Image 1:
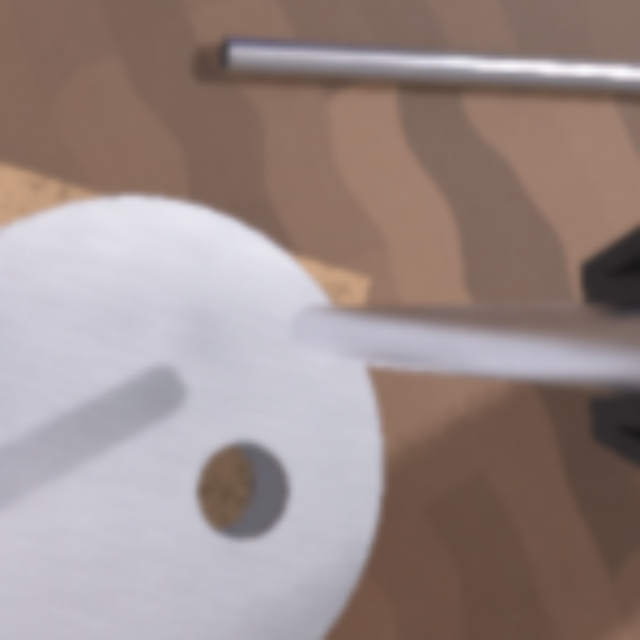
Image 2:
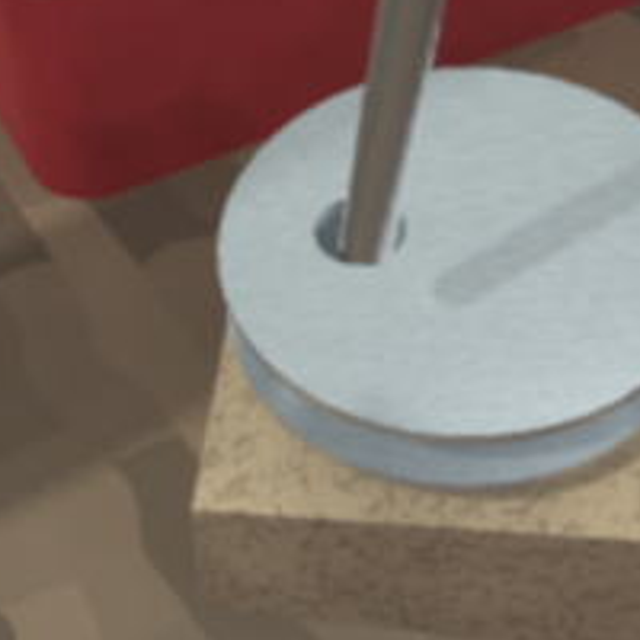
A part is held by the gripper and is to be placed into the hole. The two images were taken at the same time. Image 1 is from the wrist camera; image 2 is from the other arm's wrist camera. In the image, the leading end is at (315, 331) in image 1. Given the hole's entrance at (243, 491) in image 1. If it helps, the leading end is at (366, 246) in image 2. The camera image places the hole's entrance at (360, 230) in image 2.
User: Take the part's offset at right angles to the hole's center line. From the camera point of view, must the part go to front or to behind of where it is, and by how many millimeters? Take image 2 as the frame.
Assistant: To behind, 30.3 mm
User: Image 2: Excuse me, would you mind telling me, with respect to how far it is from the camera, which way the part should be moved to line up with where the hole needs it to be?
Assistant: Farther from the camera
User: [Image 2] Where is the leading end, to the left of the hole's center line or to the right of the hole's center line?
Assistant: Right
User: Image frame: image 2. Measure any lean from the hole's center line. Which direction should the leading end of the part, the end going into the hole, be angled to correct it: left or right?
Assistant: right
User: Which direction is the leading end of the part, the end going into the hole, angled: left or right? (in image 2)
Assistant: left
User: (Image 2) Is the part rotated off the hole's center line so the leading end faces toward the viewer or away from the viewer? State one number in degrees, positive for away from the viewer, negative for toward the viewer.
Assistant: -2.7
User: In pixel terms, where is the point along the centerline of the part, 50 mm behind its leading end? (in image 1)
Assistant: (408, 337)
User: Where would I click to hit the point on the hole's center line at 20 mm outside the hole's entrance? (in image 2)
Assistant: (357, 157)
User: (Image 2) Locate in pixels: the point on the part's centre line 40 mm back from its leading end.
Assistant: (401, 52)
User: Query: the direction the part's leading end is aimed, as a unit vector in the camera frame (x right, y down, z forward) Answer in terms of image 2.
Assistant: [-0.06, 0.58, 0.81]
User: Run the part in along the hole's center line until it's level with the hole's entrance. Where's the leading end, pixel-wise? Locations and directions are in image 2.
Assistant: (369, 344)
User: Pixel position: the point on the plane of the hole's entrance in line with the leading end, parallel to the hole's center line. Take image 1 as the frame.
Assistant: (255, 333)
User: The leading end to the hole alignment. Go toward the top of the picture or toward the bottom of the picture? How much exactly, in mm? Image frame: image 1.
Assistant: Down, 30.3 mm
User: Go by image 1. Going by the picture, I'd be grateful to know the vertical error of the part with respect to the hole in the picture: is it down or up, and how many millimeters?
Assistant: Up, 30.3 mm
